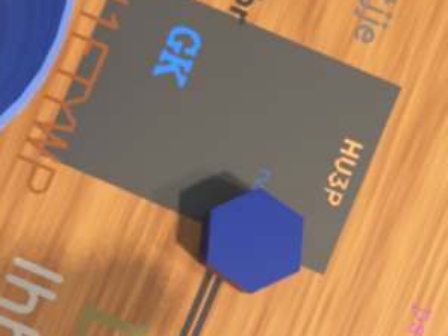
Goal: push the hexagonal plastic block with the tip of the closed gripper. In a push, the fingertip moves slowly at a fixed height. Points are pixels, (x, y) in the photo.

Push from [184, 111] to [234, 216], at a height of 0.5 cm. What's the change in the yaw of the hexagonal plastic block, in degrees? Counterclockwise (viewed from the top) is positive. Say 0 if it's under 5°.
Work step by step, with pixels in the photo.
In the photo, it goes mostly down.
The center of mass is at [249, 241].
The push's line passes through the center of mass.
Pushing down, through the center of mass, slides it with almost no turn.
Answer: 0
